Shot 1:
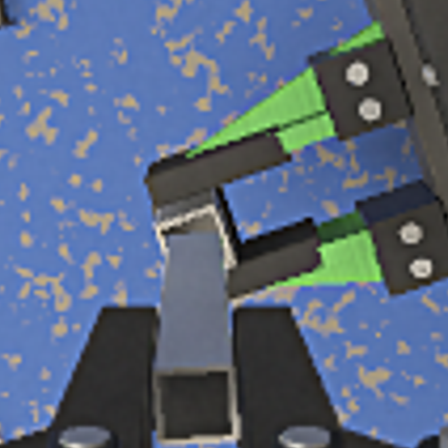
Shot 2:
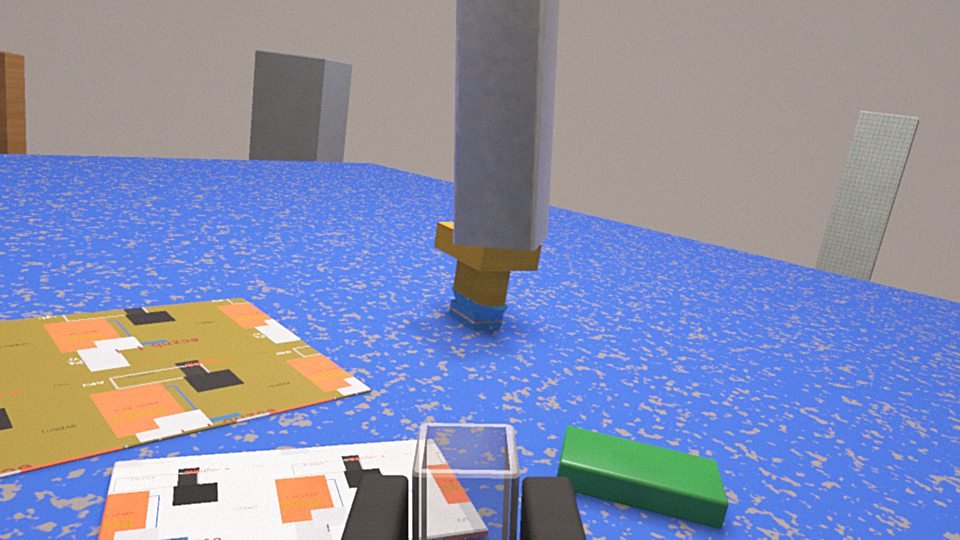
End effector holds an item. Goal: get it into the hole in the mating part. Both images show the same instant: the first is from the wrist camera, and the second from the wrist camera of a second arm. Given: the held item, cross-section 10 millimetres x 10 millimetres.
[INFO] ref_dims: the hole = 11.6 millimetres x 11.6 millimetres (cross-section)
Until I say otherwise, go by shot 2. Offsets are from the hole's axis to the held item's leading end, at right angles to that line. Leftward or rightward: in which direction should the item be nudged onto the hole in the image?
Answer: Leftward
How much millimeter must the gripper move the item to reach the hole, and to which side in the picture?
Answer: 4.0 mm to the left
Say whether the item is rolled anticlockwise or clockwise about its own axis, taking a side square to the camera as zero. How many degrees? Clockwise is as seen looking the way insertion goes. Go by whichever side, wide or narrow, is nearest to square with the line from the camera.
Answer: clockwise, 13°
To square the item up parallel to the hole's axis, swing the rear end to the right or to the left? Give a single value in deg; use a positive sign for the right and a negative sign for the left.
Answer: 0
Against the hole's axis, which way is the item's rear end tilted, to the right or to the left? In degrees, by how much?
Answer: 0°
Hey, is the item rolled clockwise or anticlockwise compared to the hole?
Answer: clockwise
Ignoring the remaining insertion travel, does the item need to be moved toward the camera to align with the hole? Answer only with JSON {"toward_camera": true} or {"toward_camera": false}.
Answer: {"toward_camera": false}
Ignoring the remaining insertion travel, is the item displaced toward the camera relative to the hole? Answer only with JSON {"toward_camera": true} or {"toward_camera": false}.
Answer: {"toward_camera": true}
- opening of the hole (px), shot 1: (195, 245)
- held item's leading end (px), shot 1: (195, 260)
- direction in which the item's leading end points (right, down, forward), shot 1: [0.00, -0.20, 0.98]
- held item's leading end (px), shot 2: (502, 239)
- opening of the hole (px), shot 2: (466, 446)
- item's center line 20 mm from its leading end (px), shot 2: (507, 71)
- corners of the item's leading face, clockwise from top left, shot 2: (451, 244), (474, 229), (548, 235), (534, 251)
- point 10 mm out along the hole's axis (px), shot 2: (467, 379)
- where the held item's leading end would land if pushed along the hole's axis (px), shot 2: (495, 452)
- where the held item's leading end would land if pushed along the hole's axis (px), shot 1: (195, 226)
